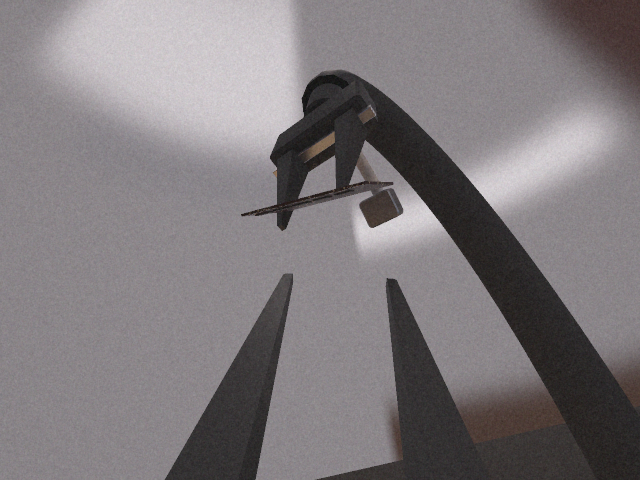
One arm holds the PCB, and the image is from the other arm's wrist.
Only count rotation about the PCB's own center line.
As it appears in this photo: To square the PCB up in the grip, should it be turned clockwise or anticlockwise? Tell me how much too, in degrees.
anticlockwise, 16°
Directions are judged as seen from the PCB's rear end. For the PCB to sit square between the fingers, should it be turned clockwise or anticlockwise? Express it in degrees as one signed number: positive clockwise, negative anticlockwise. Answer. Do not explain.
16
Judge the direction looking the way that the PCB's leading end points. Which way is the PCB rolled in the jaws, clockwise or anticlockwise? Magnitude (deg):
anticlockwise, 16°
